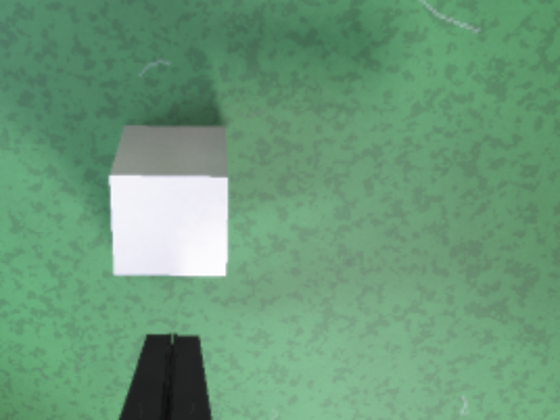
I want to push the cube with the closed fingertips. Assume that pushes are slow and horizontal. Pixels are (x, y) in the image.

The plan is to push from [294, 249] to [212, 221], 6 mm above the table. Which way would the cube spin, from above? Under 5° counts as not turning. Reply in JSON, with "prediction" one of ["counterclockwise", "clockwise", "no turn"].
{"prediction": "clockwise"}

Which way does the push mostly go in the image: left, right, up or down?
left
